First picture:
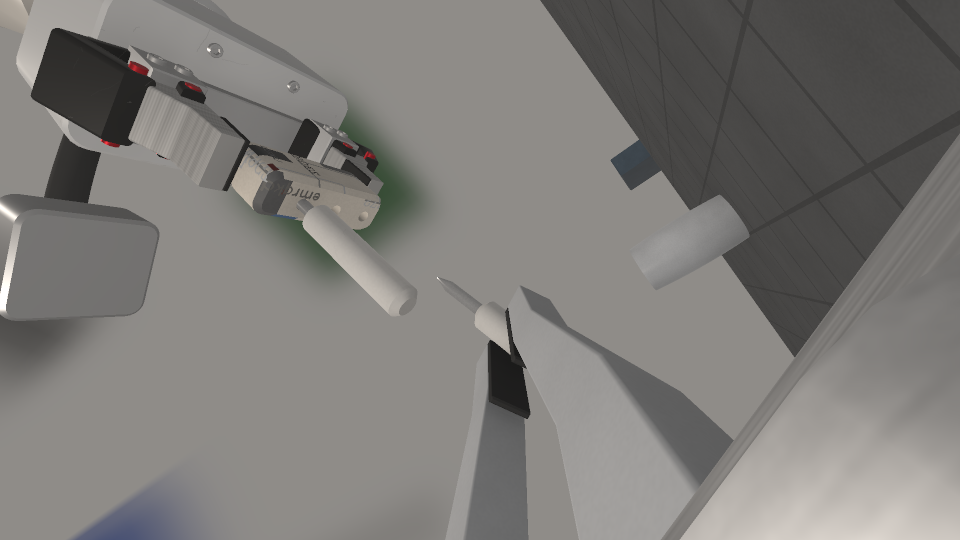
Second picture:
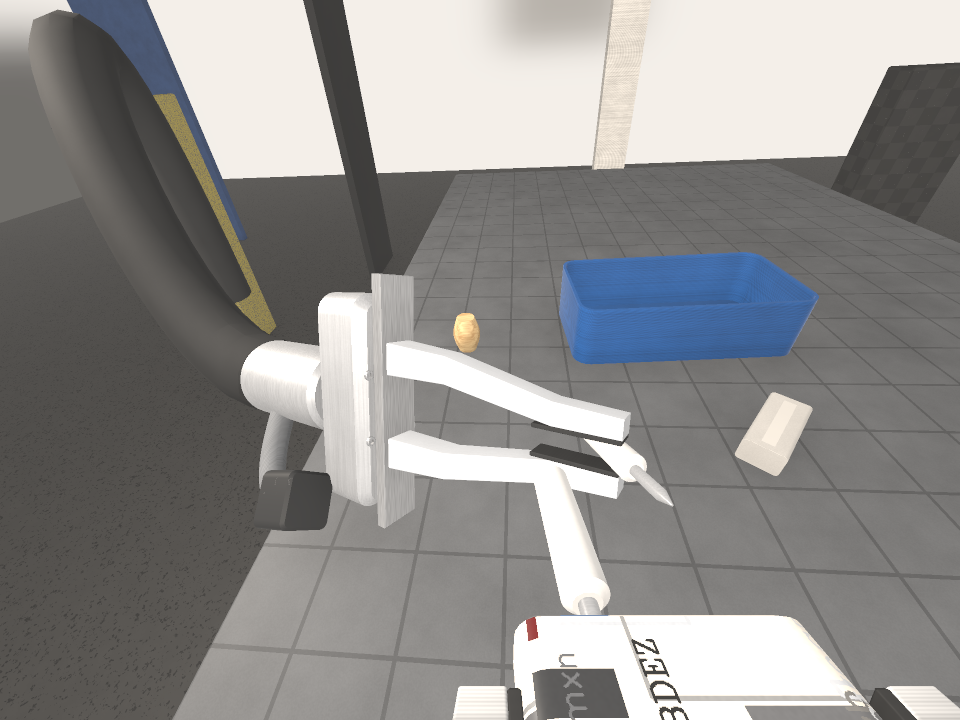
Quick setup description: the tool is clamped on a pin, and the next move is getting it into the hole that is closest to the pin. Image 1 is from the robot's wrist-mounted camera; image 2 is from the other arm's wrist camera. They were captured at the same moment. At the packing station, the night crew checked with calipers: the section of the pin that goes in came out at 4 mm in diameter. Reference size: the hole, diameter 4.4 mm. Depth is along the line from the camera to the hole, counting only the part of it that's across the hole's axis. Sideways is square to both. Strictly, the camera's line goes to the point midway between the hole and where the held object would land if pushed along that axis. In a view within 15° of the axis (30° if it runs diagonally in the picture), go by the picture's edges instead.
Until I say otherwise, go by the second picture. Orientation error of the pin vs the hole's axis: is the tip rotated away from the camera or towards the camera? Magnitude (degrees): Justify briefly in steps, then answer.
Tip at [672, 505]
30 mm back along its center line: [624, 460]
If it were straight, that would be at [633, 452]
The difference has a component of 1.7 px away from the camera
At about 2.46 px/mm, that's 1.7 / 2.46 = 0.7 mm
Its tail end leans asin(0.7 / 30) = 1° that way, so its tip points towards the camera
Final answer: Towards, 1 deg
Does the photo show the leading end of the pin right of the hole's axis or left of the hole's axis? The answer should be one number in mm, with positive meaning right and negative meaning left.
2.9
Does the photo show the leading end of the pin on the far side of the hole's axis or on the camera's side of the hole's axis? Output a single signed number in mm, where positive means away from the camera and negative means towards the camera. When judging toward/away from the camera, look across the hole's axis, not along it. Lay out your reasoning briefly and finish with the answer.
The second picture: tip at [672, 505], hole at [750, 635]
The first picture: tip at [437, 277], hole at [363, 216]
Let g be the gap along the axis, d the offset away from the second picture's camera, and s the offset to the right in the second picture
s ≈ 2.9 mm
In the second picture it looks 31.7 mm out along the axis: 0.84 g - 0.54 d + 0.01 s = 31.7
In the first picture it looks -1.6 mm across the axis (down is positive): -0.96 d + 0.28 s = -1.6
Solving: g = 39.3 mm, d = 2.5 mm
Final answer: 2.5
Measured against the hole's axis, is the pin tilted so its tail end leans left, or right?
Left
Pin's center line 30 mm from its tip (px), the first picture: [498, 324]
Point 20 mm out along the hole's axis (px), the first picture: [396, 246]
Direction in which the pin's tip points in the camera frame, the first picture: [-0.71, -0.50, 0.50]
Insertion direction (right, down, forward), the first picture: [-0.70, -0.59, 0.40]
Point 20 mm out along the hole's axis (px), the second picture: [694, 555]
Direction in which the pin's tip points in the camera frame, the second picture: [0.09, 0.19, -0.98]
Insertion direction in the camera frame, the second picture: [0.00, 0.29, -0.96]
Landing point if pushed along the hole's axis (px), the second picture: [770, 636]
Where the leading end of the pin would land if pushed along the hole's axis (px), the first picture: [370, 217]
